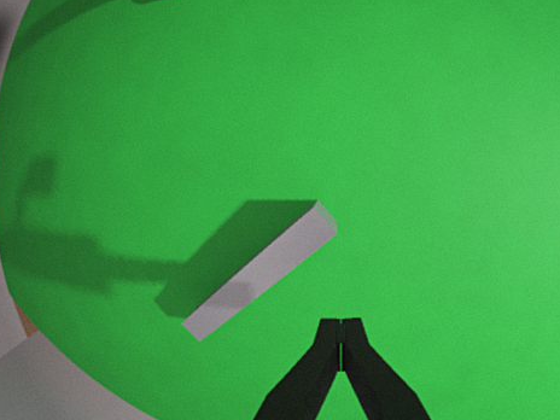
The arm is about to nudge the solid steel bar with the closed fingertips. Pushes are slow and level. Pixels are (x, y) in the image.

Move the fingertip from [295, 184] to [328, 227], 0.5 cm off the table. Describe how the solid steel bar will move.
It slides, and turns clockwise by about 20° (seen from above).

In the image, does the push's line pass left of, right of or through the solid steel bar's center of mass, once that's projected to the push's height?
Right of it

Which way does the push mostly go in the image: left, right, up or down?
down
